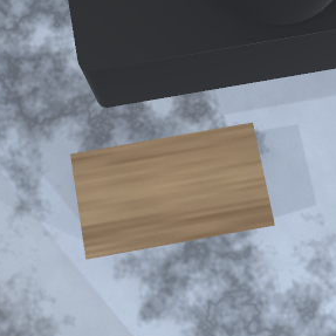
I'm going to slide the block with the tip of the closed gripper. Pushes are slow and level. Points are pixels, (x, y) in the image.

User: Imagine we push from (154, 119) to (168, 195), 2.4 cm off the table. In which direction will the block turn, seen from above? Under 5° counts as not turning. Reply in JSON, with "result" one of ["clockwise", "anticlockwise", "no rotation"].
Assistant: {"result": "no rotation"}
